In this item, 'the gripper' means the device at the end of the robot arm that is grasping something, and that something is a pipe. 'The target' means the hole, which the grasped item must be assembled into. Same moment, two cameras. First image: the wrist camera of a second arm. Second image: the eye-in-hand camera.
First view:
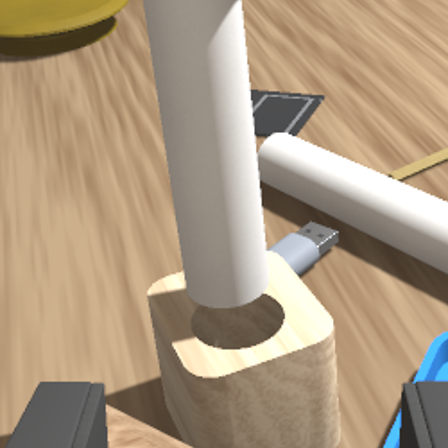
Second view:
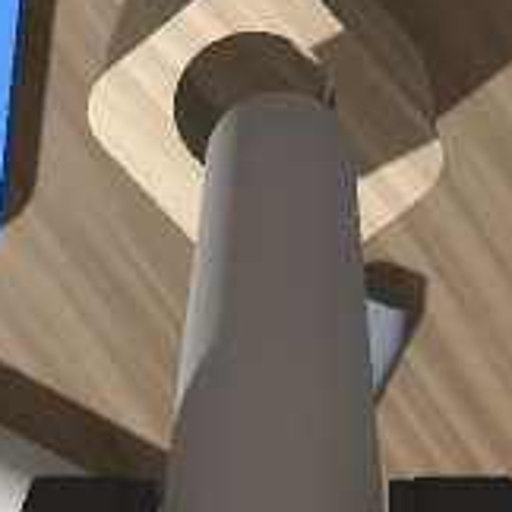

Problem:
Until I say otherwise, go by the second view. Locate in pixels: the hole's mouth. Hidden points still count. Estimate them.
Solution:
(254, 108)

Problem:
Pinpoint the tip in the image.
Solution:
(280, 160)

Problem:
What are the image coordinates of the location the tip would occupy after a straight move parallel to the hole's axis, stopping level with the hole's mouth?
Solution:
(281, 143)

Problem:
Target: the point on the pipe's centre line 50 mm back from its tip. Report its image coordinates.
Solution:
(277, 329)

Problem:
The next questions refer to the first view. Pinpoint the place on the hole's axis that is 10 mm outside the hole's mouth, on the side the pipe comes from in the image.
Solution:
(233, 285)

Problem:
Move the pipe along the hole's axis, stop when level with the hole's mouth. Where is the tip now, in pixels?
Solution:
(230, 303)

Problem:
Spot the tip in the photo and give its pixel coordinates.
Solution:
(227, 282)

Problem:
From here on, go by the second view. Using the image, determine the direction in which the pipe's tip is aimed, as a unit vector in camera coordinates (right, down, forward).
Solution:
[0.00, -0.31, 0.95]

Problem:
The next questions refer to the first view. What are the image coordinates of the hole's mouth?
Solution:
(237, 318)

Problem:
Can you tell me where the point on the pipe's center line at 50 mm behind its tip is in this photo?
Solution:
(205, 104)

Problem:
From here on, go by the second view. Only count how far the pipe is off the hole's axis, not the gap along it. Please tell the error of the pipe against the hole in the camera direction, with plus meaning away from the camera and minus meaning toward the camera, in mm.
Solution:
+5 mm

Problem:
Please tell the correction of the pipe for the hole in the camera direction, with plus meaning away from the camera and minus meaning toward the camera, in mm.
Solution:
-5 mm
